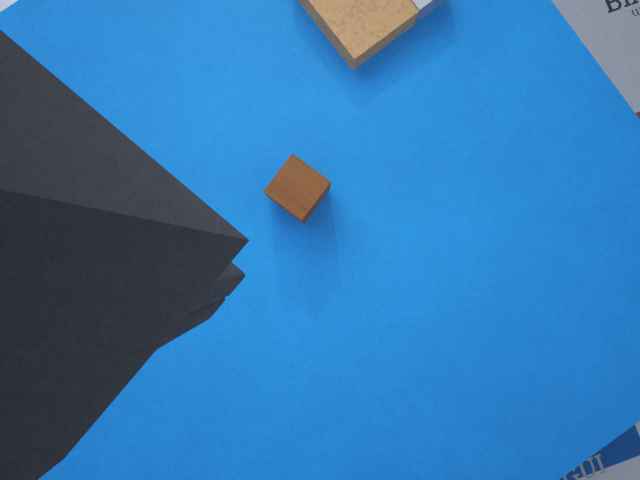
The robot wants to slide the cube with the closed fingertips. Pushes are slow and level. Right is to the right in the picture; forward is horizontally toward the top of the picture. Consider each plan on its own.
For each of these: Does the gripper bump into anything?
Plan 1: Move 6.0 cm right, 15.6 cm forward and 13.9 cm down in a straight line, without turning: Yes.
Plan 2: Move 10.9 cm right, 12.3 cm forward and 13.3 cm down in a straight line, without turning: Yes.
